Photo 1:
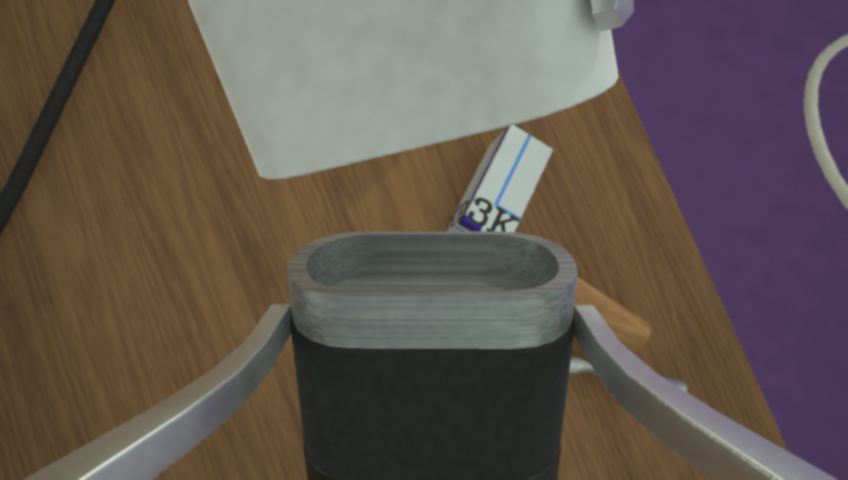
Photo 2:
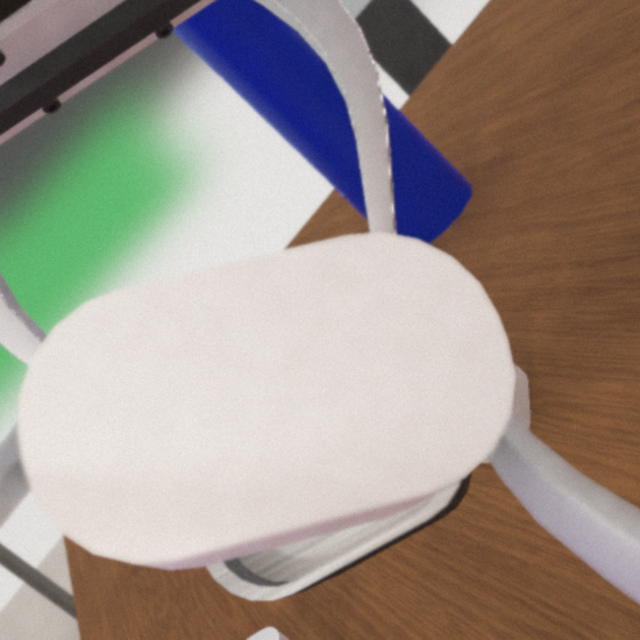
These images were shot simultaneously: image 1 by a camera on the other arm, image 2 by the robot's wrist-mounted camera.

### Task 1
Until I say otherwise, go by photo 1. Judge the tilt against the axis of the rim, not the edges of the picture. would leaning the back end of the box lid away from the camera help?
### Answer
no

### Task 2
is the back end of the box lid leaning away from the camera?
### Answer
yes

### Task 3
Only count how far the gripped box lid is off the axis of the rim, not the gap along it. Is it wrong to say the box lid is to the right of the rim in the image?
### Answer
Yes

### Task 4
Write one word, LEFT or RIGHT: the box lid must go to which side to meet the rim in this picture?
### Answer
RIGHT

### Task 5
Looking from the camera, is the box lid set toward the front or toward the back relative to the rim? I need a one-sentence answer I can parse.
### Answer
It is set toward the front.

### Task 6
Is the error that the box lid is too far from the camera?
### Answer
No

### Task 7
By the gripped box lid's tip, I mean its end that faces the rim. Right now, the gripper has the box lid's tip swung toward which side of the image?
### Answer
Right

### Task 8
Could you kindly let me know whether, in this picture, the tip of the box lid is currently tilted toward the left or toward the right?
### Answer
The tip is tilted toward the right.

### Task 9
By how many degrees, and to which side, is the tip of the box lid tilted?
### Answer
16° to the right
